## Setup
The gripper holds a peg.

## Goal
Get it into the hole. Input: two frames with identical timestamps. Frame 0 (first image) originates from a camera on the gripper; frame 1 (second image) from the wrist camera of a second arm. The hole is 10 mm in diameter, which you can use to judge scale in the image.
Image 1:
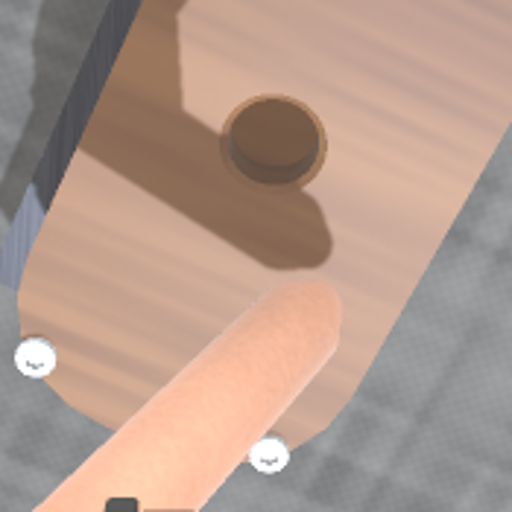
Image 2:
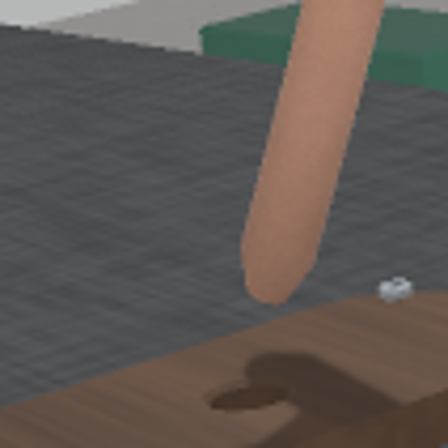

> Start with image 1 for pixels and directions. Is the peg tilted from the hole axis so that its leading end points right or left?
right
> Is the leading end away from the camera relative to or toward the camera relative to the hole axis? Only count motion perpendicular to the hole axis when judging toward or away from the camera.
away
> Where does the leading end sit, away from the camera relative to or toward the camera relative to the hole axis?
away
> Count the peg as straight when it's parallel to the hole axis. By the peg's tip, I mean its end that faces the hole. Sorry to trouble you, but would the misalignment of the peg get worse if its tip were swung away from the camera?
No
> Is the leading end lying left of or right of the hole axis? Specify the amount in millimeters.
5.8 mm right
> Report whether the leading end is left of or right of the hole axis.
right
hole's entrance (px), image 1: [273, 145]
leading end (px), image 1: [318, 302]
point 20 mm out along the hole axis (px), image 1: [265, 218]
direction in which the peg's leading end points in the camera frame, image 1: [0.40, -0.35, 0.85]
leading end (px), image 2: [267, 293]
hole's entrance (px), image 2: [248, 393]
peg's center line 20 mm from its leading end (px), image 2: [304, 152]
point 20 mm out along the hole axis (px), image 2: [228, 234]
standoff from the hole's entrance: 7.6 mm
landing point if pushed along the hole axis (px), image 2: [274, 350]
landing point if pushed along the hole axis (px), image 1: [318, 271]
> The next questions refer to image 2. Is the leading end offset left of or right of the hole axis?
right
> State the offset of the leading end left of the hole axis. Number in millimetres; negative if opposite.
-3.8
